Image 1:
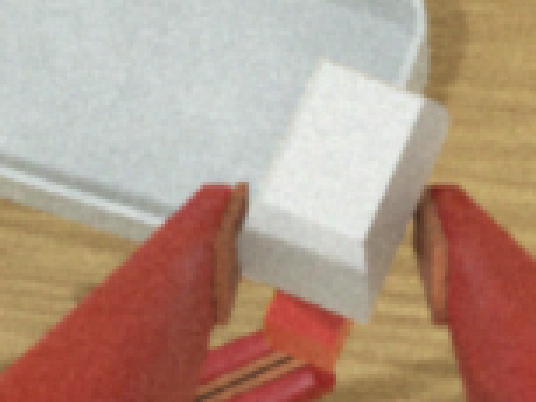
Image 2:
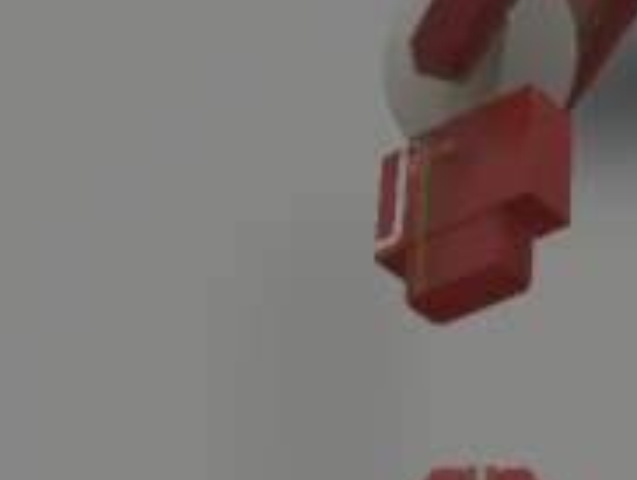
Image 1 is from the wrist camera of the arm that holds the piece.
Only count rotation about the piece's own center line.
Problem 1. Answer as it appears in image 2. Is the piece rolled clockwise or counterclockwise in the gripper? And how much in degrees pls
Counterclockwise, 23.0°
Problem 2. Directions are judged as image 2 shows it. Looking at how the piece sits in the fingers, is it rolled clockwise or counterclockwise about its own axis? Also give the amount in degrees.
Counterclockwise, 23.0°
